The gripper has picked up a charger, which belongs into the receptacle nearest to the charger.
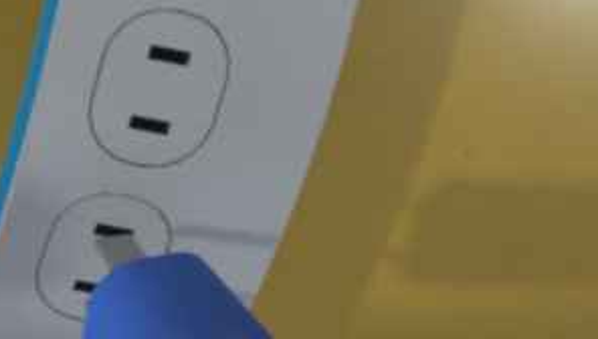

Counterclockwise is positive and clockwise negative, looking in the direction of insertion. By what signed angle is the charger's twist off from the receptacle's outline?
+11°
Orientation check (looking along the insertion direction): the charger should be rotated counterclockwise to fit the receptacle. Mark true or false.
False
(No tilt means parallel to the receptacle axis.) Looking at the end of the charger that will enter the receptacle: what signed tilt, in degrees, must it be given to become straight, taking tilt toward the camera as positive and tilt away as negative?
-5°
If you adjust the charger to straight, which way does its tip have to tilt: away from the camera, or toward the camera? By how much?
Away from the camera, 5 degrees
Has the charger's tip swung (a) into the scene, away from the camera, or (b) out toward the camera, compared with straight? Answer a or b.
b
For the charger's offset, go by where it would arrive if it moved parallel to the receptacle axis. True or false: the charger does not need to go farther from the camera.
False
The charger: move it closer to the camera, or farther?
Farther
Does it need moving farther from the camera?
Yes.
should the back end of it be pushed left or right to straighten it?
left
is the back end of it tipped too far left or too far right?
right
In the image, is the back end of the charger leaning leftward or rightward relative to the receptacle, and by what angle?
Rightward, 18°
